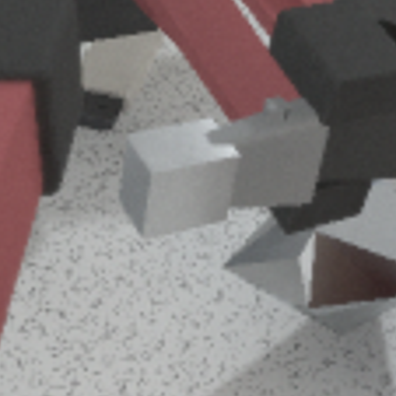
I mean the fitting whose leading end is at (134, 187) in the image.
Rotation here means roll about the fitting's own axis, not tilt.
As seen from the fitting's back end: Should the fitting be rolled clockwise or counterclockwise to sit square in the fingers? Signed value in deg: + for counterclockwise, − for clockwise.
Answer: 7
